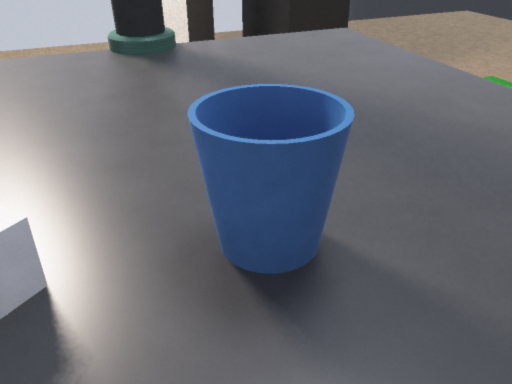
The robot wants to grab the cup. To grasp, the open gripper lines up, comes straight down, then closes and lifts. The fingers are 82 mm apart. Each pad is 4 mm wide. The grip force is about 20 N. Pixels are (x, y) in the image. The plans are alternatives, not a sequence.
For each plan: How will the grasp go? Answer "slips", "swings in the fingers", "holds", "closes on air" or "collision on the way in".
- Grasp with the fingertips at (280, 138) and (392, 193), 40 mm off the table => slips
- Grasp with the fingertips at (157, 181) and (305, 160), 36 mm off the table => collision on the way in
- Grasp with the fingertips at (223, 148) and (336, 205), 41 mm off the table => holds
